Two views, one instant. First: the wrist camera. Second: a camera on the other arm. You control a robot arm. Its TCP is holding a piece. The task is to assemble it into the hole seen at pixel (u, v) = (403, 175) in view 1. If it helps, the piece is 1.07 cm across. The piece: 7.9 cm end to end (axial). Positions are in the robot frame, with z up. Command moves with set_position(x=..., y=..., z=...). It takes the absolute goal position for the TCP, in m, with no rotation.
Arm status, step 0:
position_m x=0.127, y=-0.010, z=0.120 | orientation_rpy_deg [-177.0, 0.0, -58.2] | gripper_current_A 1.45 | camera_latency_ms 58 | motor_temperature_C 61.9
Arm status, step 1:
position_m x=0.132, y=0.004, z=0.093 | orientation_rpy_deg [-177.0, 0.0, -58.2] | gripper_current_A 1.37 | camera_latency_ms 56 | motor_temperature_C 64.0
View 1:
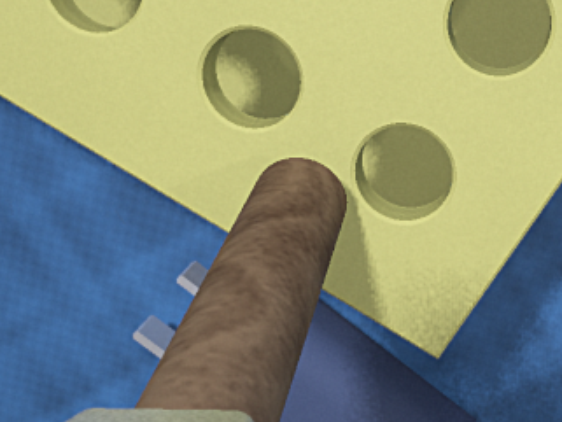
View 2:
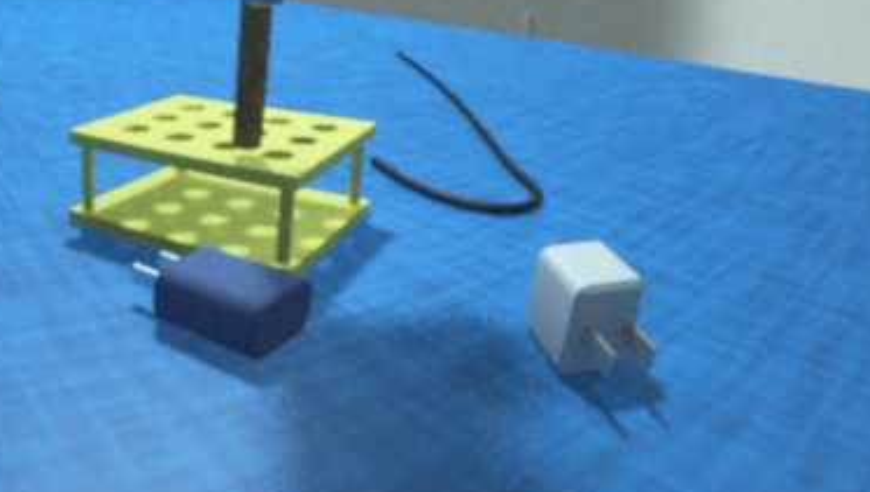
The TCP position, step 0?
x=0.127, y=-0.010, z=0.120

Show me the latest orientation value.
[-177.0, 0.0, -58.2]
